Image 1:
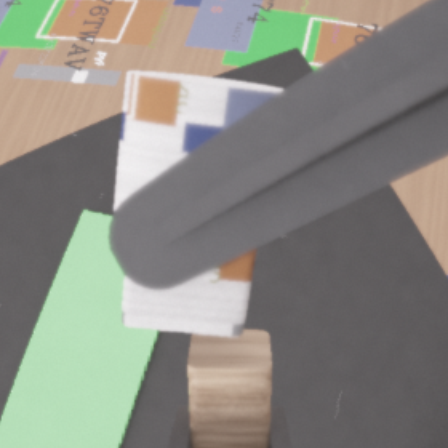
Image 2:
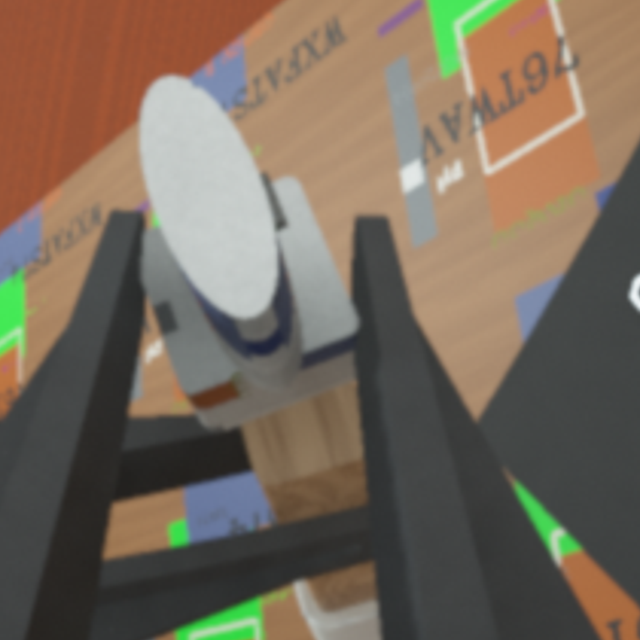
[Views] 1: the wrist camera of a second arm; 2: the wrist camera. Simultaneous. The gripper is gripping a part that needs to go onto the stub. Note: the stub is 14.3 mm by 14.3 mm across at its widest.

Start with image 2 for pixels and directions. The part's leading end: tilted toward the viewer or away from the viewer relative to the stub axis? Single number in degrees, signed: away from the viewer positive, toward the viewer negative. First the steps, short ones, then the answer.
If it were straight, the part would be seen about 29° from end-on
It's seen about 21° from end-on
Its rear end leans 29 - 21 = 8° toward the viewer, so its leading end points away from the viewer
So: 8

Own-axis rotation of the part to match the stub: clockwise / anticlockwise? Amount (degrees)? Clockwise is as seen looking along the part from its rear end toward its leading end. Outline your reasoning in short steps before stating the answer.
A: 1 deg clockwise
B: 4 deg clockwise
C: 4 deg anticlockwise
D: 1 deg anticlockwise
Across its leading end, its midline runs from [181, 361] to [338, 301]
Matched to the stub, that would run from [180, 356] to [340, 307]
So it's rolled about 4° anticlockwise
So: B

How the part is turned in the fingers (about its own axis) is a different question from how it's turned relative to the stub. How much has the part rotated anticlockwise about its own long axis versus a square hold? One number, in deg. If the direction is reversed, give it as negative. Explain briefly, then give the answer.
Across its leading end, its midline runs from [181, 361] to [338, 301]
Square in the fingers, that would run from [177, 333] to [344, 329]
So it's rolled about 21° anticlockwise
So: 21

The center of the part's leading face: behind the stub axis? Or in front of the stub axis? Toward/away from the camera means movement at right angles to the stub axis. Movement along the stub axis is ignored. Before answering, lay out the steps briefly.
Image 2: leading end at [260, 332], stub at [302, 418]
Image 1: leading end at [182, 305], stub at [230, 348]
Let g be the gap along the axis, d the offset away from image 2's camera, and s the offset to the right in image 2
s ≈ -1.4 mm
In image 2 it looks 11.0 mm out along the axis: 0.41 g + 0.91 d + 0.01 s = 11.0
In image 1 it looks 7.2 mm out along the axis: 0.88 g + 0.48 s = 7.2
Solving: g = 8.9 mm, d = 8.1 mm
So: behind

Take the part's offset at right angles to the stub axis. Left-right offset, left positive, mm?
1.4 mm

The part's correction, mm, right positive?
1.4 mm

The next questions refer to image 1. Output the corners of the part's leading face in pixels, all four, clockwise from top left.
[130, 277], [235, 287], [243, 338], [120, 327]

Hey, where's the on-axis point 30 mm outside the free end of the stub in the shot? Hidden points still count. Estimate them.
[228, 181]

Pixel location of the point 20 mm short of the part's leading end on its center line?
[196, 191]

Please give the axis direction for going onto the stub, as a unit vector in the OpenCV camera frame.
[0.00, 0.91, 0.42]

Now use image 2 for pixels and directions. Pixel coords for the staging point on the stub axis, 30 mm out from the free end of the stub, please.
[263, 297]

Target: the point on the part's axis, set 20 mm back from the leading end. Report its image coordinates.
[235, 266]

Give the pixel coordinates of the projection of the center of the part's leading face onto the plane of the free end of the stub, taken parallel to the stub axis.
[271, 365]

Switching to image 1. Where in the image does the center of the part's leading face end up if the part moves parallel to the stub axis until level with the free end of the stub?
[184, 352]

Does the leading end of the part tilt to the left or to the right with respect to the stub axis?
left

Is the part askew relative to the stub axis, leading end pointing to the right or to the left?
left

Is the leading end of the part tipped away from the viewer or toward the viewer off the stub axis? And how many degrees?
1 deg away
